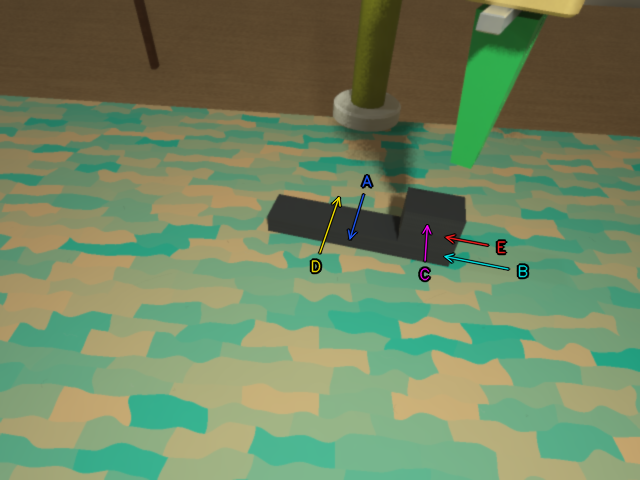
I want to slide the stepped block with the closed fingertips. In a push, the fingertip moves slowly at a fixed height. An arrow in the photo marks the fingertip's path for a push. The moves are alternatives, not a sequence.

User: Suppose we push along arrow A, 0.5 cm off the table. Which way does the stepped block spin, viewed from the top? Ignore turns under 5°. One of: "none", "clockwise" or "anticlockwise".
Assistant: anticlockwise

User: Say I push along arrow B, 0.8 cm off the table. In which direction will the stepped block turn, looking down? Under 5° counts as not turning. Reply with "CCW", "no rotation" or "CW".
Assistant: no rotation

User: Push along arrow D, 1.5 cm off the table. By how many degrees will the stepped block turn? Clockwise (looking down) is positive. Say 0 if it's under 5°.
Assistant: 36
